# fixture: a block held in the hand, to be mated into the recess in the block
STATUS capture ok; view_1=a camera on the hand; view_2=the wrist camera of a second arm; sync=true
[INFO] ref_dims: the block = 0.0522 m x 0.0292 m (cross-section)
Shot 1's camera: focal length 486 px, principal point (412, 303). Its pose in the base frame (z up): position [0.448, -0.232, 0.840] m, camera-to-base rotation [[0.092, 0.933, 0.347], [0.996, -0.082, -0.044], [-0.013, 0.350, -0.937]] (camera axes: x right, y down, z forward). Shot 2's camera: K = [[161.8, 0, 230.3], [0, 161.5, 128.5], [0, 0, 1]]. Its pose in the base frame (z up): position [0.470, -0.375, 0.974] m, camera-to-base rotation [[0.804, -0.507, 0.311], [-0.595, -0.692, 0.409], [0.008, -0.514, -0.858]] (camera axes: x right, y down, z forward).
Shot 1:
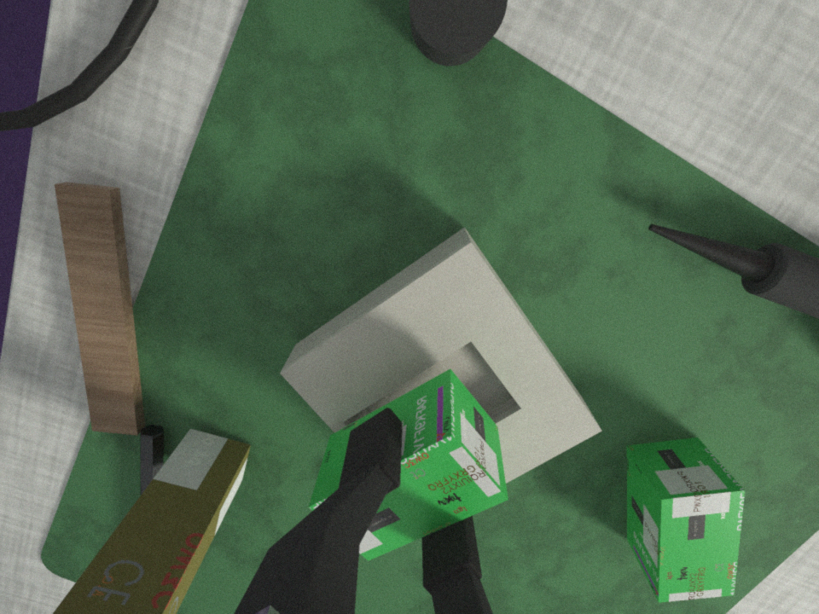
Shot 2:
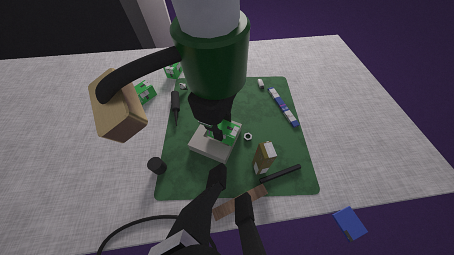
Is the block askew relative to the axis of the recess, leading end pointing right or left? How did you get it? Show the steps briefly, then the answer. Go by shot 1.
Leading end at (412, 431)
30 mm back along its center line: (406, 499)
If it were straight, that would be at (411, 491)
The difference has a component of 4.8 px left
At about 3.36 px/mm, that's 4.8 / 3.36 = 1.4 mm
Its rear end leans asin(1.4 / 30) = 3° that way, so its leading end points right
=> right

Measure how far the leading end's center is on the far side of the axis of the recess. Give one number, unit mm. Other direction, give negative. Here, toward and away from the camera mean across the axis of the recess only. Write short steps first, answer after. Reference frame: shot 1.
Shot 1: leading end at (412, 431), recess at (431, 415)
Shot 2: leading end at (222, 135), recess at (219, 134)
Let g be the gap along the axis, d the offset away from shot 1's camera, and s the offset to the right in shot 1
s ≈ -6.9 mm
In shot 1 it looks 5.1 mm out along the axis: 0.55 g + 0.83 d + 0.03 s = 5.1
In shot 2 it looks 6.4 mm across the axis (right is positive): 0.91 d - 0.42 s = 6.4
Solving: g = 3.8 mm, d = 3.8 mm
=> 3.8

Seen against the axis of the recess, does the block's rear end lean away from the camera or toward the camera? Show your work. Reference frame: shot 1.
Leading end at (412, 431)
30 mm back along its center line: (406, 499)
If it were straight, that would be at (411, 491)
The difference has a component of 9.1 px away from the camera
At about 2.68 px/mm, that's 9.1 / 2.68 = 3.4 mm
Its rear end leans asin(3.4 / 30) = 7° that way, so its leading end points toward the camera
=> away
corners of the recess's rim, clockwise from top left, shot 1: (343, 422), (471, 341), (521, 408), (396, 481)
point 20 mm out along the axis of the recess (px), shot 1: (433, 450)
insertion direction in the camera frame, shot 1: [0.01, -0.35, 0.94]
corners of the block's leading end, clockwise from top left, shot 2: (213, 124), (237, 134), (231, 146), (207, 135)
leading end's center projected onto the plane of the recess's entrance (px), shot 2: (222, 136)
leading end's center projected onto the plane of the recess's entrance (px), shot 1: (412, 424)
